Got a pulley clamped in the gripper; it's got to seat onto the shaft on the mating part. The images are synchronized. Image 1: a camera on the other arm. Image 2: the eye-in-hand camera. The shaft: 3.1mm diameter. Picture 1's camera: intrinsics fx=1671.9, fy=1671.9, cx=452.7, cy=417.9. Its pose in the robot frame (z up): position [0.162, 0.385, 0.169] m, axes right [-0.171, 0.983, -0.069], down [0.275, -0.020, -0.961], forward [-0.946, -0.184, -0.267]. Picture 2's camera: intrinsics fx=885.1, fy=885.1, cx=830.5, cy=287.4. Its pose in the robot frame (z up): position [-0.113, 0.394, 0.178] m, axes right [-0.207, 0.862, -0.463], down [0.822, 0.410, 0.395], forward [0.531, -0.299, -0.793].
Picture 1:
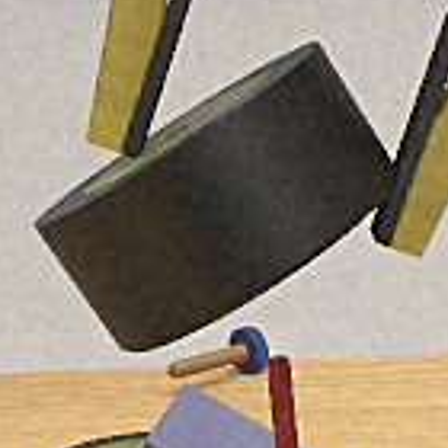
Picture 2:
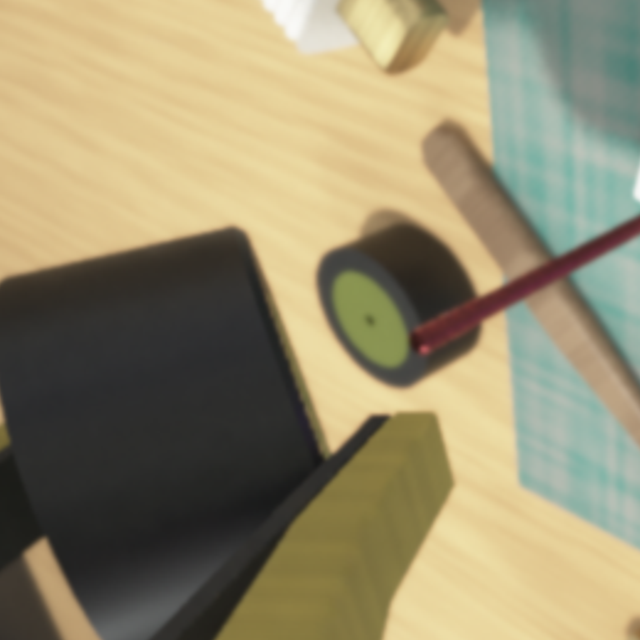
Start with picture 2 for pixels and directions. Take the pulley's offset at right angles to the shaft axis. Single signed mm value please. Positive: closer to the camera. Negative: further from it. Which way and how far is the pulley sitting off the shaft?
-1.5
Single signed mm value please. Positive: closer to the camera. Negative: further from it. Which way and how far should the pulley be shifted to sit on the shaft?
1.5
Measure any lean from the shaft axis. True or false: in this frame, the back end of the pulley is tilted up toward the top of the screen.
True
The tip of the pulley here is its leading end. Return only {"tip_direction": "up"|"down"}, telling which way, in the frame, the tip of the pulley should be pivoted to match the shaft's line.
{"tip_direction": "up"}
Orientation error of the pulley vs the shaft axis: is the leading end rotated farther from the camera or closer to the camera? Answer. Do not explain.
closer
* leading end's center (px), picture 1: (261, 261)
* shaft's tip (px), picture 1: (277, 357)
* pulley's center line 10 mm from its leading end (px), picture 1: (217, 194)
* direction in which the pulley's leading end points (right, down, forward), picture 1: [0.52, 0.80, 0.30]
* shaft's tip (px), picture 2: (414, 345)
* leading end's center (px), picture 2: (311, 409)
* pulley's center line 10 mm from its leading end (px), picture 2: (203, 445)
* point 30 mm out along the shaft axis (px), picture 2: (140, 491)
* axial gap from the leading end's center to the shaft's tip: 13.0 mm
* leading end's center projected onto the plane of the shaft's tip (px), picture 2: (412, 355)
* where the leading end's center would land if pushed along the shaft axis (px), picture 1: (271, 360)
